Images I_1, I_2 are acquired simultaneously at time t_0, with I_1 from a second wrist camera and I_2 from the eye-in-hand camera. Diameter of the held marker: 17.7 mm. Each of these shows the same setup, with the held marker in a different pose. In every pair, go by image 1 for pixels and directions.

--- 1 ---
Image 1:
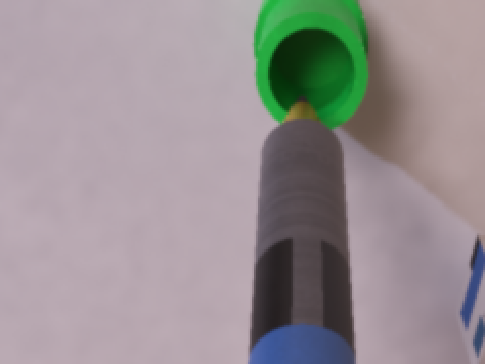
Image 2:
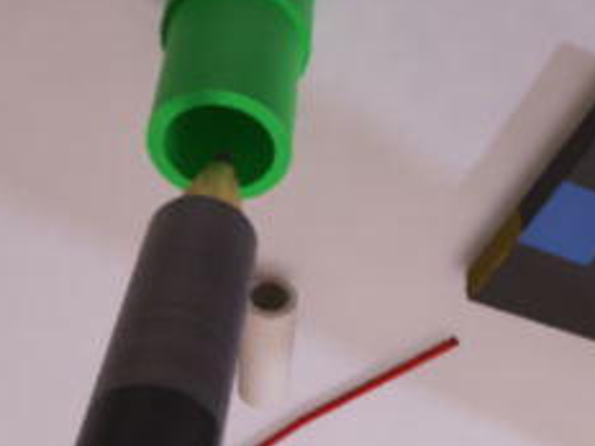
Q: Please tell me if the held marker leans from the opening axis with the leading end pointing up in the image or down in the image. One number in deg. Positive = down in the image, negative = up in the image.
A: -11
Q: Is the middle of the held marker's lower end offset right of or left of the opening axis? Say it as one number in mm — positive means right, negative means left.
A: -2
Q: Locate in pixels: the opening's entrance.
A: (311, 75)
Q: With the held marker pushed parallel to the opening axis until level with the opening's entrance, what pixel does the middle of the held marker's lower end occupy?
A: (302, 92)

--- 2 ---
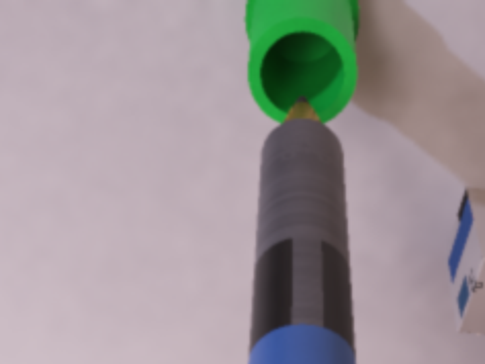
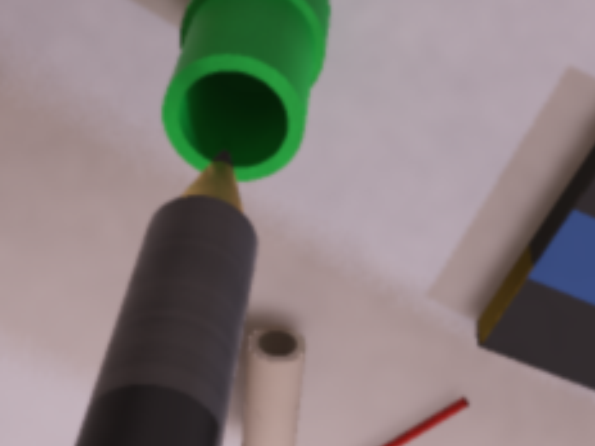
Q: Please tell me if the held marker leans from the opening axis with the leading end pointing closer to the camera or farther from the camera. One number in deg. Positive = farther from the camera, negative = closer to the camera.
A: 0
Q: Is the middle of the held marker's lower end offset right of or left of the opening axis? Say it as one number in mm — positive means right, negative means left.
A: 0
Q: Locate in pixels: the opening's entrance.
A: (302, 75)
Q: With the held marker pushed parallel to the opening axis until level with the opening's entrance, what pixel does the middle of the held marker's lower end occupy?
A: (302, 75)

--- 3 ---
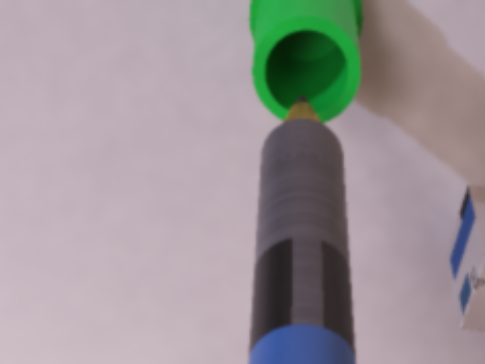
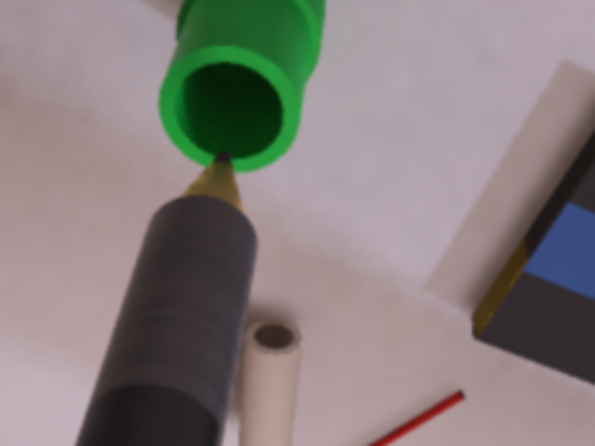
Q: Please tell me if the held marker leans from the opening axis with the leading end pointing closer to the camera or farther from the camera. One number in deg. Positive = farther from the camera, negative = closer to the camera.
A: 0
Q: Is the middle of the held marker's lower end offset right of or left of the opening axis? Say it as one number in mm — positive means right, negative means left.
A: -1
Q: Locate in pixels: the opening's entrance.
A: (306, 73)
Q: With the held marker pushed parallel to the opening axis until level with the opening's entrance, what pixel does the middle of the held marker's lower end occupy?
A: (302, 71)

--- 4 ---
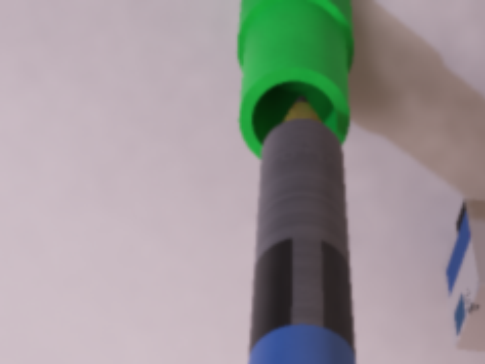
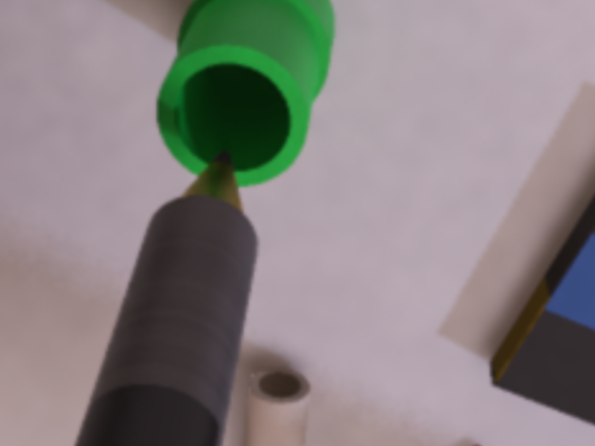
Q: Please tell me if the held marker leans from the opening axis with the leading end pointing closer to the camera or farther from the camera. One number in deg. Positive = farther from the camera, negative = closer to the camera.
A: 5
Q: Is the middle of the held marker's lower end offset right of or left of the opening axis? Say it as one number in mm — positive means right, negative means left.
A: 2
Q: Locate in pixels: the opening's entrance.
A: (294, 121)
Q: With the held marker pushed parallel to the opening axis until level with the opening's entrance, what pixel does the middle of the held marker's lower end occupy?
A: (302, 96)
